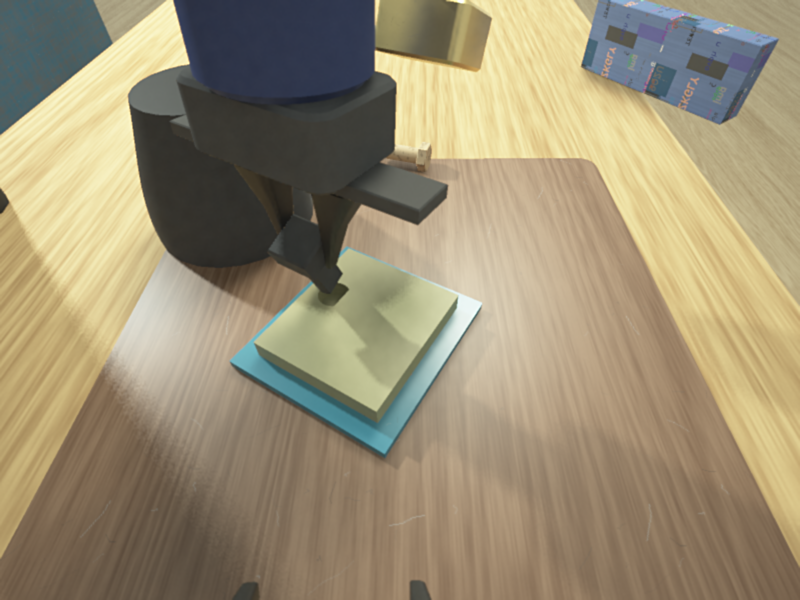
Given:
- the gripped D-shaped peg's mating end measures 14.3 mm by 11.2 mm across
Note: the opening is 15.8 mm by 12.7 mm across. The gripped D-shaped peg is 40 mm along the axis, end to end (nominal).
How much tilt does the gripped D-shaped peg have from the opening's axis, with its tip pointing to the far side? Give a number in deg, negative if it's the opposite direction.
16
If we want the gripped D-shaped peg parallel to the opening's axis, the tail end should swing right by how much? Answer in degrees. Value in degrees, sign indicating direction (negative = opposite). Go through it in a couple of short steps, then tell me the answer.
Tip at (330, 280)
30 mm back along its center line: (307, 251)
If it were straight, that would be at (321, 233)
The difference has a component of 17.0 px left
At about 2.33 px/mm, that's 17.0 / 2.33 = 7.3 mm
Its tail end leans asin(7.3 / 30) = 14° that way, so its tip points right
Final answer: 14
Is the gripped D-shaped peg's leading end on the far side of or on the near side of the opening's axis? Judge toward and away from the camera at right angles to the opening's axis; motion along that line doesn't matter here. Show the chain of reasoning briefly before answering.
Tip at (330, 280), opening at (333, 294)
Gap along the axis ≈ 4.9 mm
Pushed straight in, it lands at (331, 287)
Its miss has a component of 7.2 px to the far side
Scale that way ≈ 1.46 px/mm
Offset = 7.2 / 1.46 = 4.9 mm
Final answer: far side
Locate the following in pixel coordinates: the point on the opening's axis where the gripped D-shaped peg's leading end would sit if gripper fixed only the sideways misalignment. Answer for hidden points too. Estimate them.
(332, 287)
